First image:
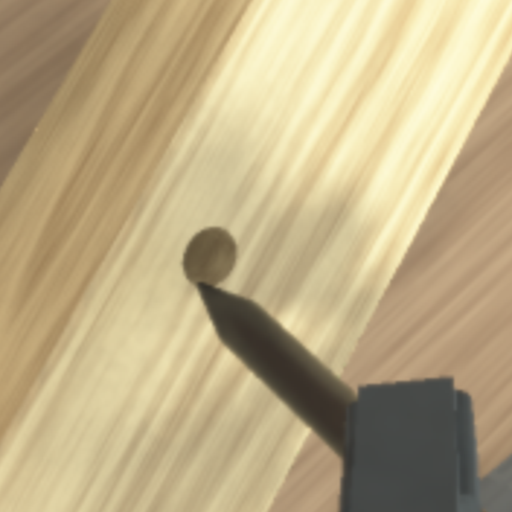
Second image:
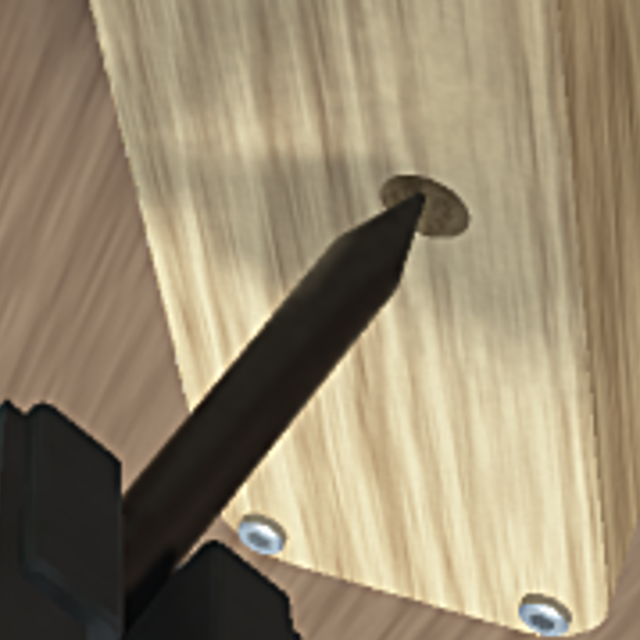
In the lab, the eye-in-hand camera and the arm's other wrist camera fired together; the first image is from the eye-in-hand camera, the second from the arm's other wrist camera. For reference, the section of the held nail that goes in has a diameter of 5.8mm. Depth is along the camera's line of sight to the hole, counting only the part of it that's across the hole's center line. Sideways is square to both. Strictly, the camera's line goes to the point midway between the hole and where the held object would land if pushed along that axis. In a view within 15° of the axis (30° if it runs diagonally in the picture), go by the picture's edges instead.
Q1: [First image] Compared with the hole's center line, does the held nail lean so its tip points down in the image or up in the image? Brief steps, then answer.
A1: Tip at [199, 284]
20 mm back along its center line: [296, 376]
If it were straight, that would be at [295, 339]
The difference has a component of 32.7 px down in the image
At about 9.78 px/mm, that's 32.7 / 9.78 = 3.3 mm
Its rear end leans asin(3.3 / 20) = 9° that way, so its tip points up in the image
Answer: up
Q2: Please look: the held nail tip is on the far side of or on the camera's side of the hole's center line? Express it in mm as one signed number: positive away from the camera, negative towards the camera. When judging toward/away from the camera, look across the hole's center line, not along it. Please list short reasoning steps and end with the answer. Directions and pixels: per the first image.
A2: The first image: tip at [199, 284], hole at [210, 257]
The second image: tip at [421, 196], hole at [424, 206]
Let g be the gap along the axis, d the offset away from the first image's camera, and s the offset downward in the first image
s ≈ 3.3 mm
In the first image it looks 0.4 mm out along the axis: 0.57 g + 0.82 d - 0.01 s = 0.4
In the second image it looks -0.6 mm out along the axis: 0.81 g + 0.2 d - 0.55 s = -0.6
Solving: g = 1.7 mm, d = -0.6 mm
Answer: -0.6
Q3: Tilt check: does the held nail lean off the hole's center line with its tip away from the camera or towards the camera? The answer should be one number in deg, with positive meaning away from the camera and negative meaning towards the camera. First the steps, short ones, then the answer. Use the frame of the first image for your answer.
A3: Tip at [199, 284]
20 mm back along its center line: [296, 376]
If it were straight, that would be at [295, 339]
The difference has a component of 22.3 px away from the camera
At about 7.43 px/mm, that's 22.3 / 7.43 = 3.0 mm
Its rear end leans asin(3.0 / 20) = 9° that way, so its tip points towards the camera
Answer: -9
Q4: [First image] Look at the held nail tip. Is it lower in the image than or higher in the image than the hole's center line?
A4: lower
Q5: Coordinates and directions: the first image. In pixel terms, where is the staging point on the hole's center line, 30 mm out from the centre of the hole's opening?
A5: [360, 337]
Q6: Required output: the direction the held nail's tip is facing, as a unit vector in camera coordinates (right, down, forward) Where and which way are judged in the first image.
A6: [-0.60, -0.36, 0.72]
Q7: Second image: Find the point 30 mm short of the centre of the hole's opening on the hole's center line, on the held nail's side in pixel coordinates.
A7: [284, 530]
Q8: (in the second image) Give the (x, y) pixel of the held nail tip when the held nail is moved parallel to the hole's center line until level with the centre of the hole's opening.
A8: [428, 180]
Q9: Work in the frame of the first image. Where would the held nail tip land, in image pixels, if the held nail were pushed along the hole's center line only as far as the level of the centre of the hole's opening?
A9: [192, 280]
